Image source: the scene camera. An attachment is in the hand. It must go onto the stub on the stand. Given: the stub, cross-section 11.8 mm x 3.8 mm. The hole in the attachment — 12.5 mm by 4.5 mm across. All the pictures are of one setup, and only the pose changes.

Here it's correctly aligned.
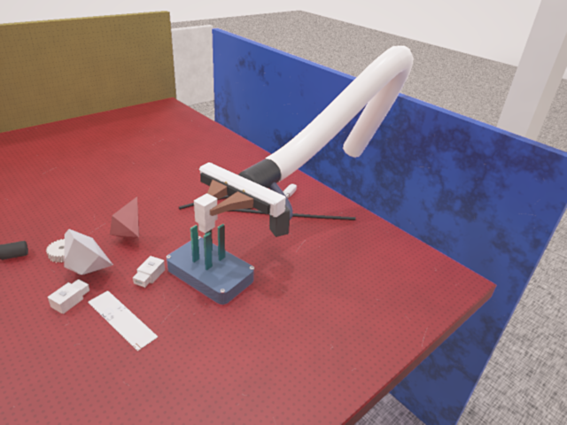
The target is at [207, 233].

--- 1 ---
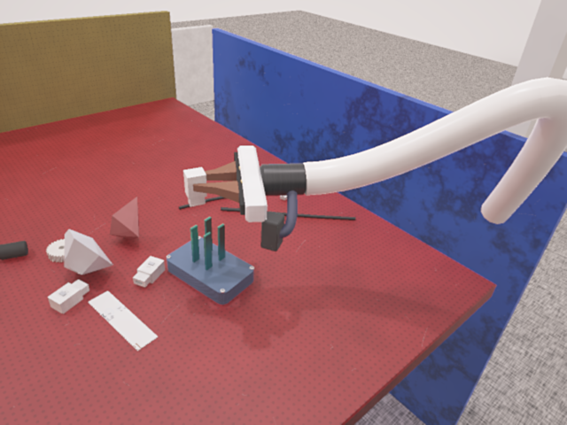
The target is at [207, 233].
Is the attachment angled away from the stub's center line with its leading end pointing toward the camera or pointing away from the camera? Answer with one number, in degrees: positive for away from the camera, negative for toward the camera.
2
